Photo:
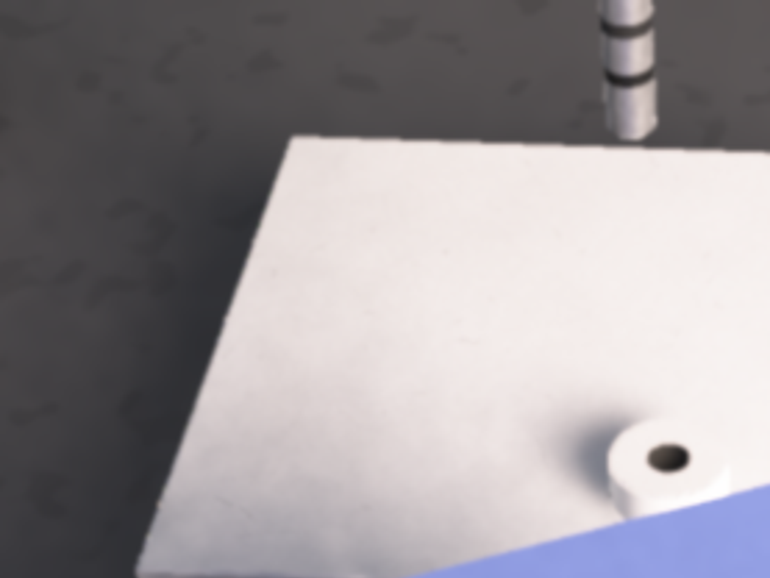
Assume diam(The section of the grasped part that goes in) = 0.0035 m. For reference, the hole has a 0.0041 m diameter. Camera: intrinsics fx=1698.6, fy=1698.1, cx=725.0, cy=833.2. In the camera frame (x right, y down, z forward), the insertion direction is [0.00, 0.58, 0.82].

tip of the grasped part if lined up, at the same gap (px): [655, 107]
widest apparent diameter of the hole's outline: 46 px
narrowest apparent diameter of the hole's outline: 31 px
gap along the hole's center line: 34 mm
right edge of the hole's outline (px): [691, 457]
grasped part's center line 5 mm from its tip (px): [628, 63]
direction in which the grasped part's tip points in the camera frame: [0.00, 0.58, 0.82]
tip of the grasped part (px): [631, 129]

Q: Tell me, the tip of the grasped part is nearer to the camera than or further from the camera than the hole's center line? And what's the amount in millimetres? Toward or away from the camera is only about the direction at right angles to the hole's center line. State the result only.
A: nearer, 3 mm

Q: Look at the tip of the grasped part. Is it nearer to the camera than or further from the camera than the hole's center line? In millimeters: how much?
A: nearer, 3 mm
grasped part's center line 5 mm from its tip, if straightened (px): [628, 63]
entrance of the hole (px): [668, 458]
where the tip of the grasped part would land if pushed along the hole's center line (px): [648, 479]
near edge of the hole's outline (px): [669, 474]
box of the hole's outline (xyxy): [645, 442, 691, 474]

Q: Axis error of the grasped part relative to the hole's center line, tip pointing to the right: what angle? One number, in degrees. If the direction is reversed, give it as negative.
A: 0
